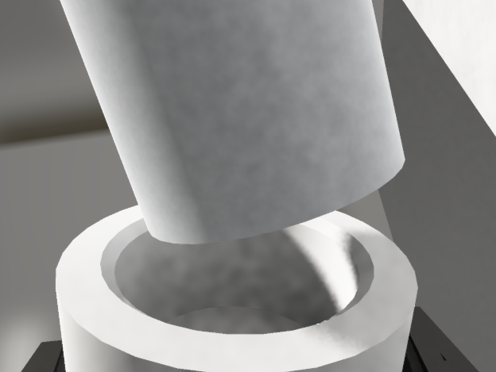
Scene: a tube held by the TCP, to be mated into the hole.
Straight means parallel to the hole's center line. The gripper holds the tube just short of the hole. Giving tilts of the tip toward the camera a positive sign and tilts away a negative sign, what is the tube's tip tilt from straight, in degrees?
+2.9°
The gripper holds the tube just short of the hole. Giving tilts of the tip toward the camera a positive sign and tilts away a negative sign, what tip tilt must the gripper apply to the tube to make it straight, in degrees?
-2.9°
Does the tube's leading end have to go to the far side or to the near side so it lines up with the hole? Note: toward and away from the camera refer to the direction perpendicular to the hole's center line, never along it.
far side
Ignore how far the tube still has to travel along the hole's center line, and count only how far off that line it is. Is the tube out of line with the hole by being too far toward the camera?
Yes
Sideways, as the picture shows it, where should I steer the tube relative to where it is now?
Further left
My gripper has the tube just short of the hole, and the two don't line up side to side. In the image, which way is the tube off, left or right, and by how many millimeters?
Right, 4.8 mm
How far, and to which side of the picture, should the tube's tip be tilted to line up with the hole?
19.1° to the left
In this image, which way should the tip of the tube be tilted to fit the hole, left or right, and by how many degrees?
Left, 19.1 degrees
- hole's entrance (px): (238, 247)
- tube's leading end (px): (270, 184)
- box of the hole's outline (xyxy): [114, 205, 360, 323]
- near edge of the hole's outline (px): (228, 323)
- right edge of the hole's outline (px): (357, 254)
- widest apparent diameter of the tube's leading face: 265 px
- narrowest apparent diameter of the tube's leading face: 70 px
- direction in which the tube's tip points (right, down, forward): [0.29, 0.93, 0.23]
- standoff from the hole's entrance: 11.8 mm
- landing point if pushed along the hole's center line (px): (266, 251)
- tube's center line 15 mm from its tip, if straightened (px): (276, 86)
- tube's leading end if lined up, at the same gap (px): (240, 180)
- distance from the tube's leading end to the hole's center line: 4.9 mm
